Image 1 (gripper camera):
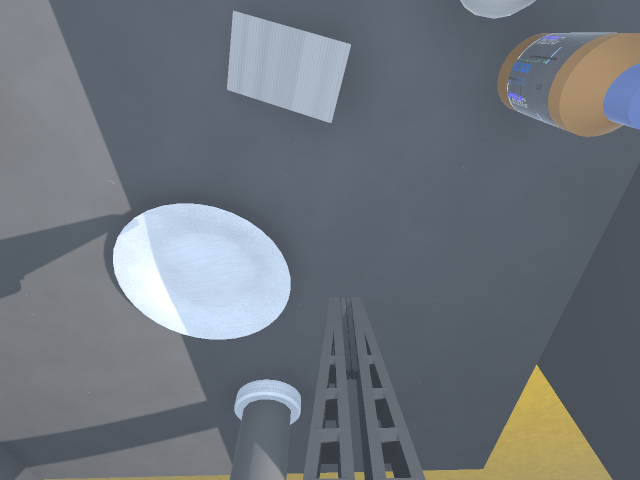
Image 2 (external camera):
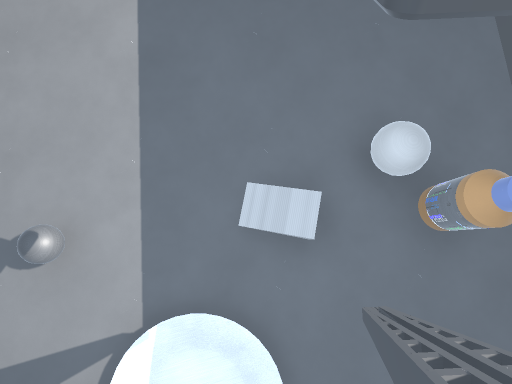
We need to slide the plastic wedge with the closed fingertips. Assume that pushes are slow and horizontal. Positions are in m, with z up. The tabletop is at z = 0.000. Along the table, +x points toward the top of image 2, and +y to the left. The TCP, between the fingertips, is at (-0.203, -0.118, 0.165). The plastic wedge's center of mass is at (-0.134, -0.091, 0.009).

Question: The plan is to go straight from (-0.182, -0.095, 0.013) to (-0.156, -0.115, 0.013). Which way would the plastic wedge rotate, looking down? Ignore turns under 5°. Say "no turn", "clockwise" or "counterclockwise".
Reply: counterclockwise
